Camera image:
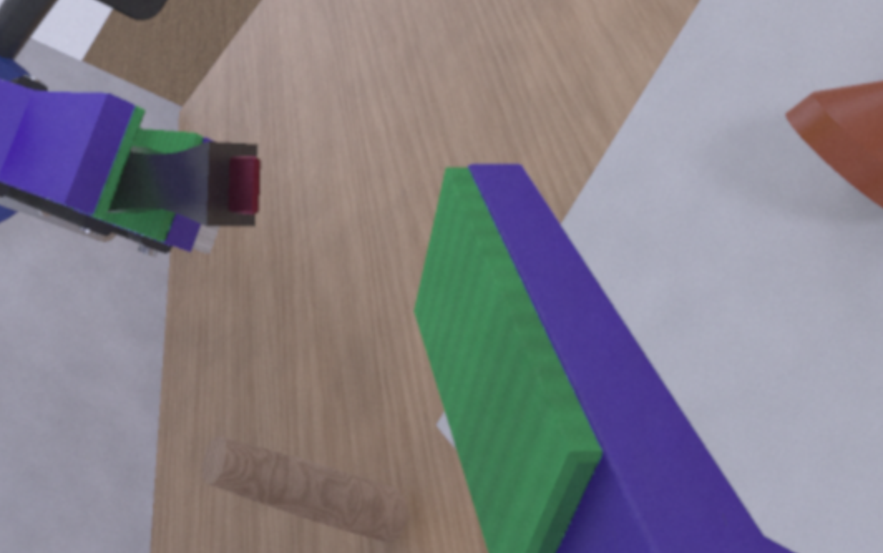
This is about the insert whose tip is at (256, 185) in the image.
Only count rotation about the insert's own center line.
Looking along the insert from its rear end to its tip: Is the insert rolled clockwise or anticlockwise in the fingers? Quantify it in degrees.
19 degrees clockwise

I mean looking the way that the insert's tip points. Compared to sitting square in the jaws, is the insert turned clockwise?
yes

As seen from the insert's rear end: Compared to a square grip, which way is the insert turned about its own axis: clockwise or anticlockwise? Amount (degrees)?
19 degrees clockwise

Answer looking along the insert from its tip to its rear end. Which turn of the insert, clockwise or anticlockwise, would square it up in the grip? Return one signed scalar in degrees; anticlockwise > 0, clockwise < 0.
-19
